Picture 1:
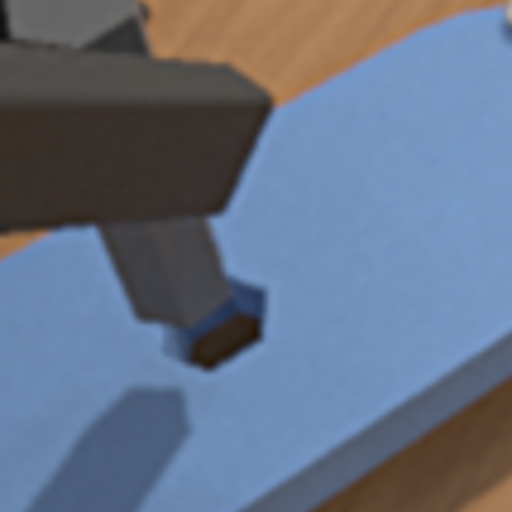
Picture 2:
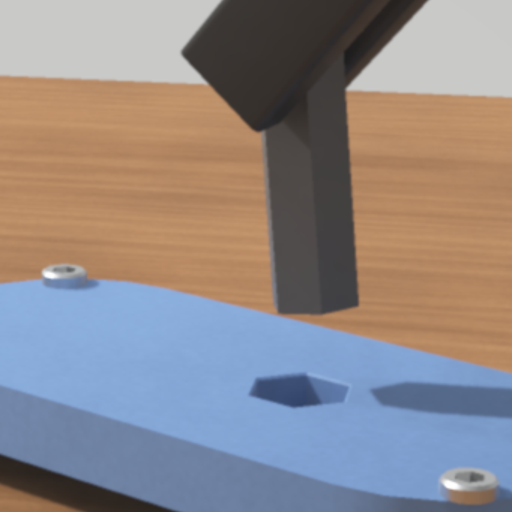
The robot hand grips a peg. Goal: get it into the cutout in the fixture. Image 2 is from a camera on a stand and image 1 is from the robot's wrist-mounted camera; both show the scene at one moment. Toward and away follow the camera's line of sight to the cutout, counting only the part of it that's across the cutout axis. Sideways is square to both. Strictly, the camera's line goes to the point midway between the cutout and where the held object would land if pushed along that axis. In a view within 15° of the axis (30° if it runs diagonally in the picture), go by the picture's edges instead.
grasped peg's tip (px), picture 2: [315, 305]

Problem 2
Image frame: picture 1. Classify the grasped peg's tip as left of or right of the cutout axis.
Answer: left

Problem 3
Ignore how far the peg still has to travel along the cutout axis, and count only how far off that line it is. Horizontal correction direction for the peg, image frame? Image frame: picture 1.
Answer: right
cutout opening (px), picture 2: [300, 389]
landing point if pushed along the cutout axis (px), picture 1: [212, 334]

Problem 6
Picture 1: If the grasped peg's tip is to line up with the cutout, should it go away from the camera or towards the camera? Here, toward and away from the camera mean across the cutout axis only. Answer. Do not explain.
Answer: away

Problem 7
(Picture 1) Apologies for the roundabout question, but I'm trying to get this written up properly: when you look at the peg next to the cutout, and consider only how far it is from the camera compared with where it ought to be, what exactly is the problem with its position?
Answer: It's too close to the camera
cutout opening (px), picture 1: [213, 321]
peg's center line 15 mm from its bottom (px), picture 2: [304, 139]
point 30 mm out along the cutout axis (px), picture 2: [310, 60]

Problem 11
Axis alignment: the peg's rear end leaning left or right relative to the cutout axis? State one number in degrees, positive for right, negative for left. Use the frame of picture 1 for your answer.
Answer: 7

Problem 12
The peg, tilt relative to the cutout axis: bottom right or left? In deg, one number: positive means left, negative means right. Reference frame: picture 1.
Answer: 7
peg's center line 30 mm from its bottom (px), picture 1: [81, 30]
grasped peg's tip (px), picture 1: [180, 288]
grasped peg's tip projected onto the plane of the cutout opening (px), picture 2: [313, 388]
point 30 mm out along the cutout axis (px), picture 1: [75, 112]

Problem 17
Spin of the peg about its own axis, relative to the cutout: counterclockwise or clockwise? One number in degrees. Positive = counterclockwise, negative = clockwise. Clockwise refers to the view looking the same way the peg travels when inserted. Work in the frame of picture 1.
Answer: 14

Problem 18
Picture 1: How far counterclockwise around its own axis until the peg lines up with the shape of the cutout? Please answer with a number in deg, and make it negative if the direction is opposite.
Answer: -14
